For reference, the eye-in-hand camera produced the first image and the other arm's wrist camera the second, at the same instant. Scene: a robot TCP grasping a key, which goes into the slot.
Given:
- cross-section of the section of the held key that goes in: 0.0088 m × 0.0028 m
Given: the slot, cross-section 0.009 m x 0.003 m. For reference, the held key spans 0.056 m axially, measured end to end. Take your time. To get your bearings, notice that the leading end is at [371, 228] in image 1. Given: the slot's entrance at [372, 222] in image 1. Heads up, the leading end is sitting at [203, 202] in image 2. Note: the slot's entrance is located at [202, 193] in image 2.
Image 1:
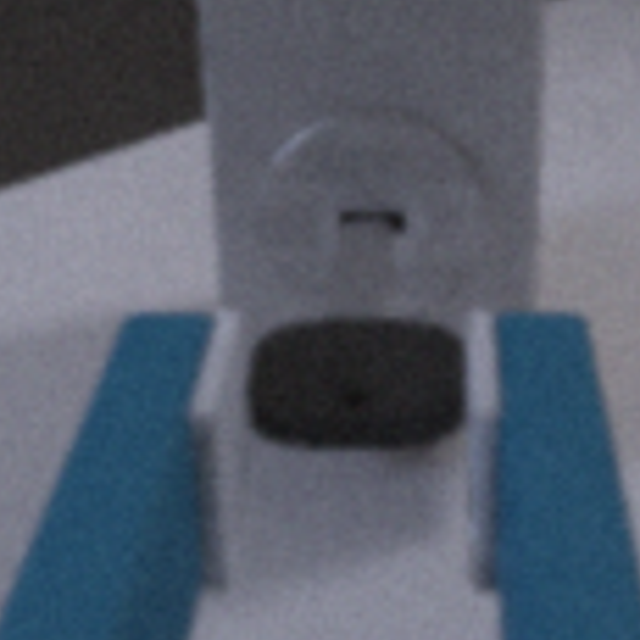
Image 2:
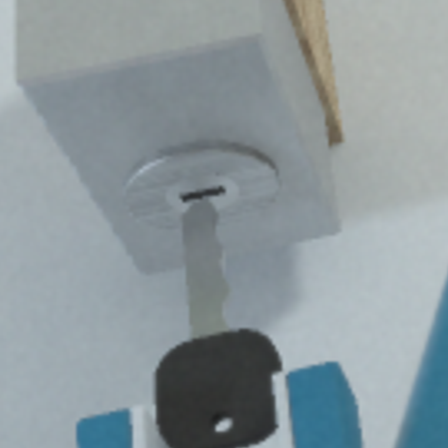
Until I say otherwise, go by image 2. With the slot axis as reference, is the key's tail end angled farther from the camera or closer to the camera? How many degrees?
0.0 degrees
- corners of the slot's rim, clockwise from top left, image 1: [339, 212], [405, 212], [405, 233], [339, 233]
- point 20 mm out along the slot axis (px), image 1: [367, 282]
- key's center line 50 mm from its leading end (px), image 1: [356, 405]
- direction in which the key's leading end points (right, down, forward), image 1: [0.00, -0.46, 0.89]
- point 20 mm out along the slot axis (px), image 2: [210, 275]
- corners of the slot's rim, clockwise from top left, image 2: [179, 194], [222, 185], [226, 193], [183, 202]
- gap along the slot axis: 2 mm
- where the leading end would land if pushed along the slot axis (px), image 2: [202, 193]
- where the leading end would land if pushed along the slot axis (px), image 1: [372, 222]
